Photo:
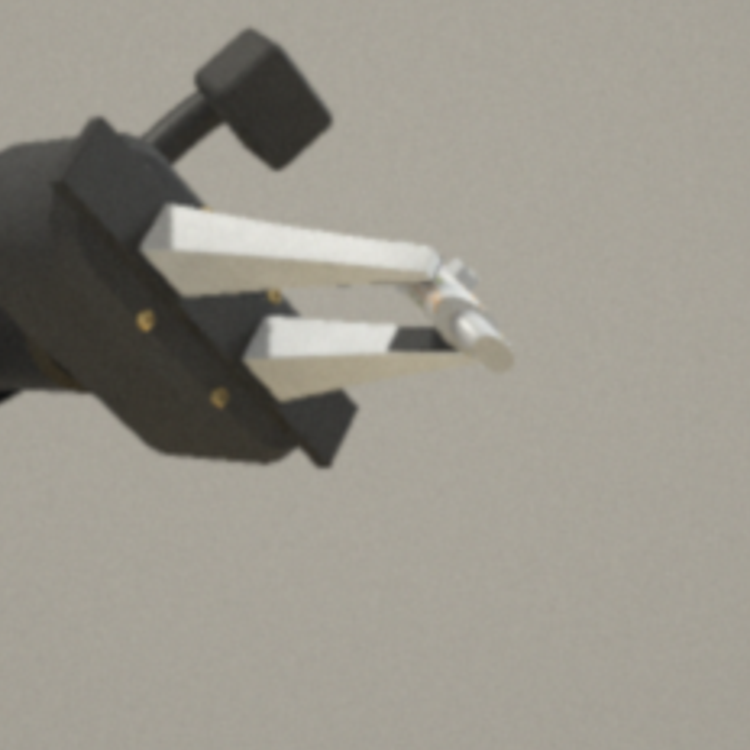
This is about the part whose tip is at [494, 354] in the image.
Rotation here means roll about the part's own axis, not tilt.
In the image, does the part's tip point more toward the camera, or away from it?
Toward
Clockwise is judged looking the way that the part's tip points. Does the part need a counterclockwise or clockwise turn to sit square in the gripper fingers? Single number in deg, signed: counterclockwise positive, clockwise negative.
9
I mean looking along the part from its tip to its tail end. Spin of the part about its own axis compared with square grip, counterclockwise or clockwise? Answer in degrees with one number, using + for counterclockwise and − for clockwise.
9
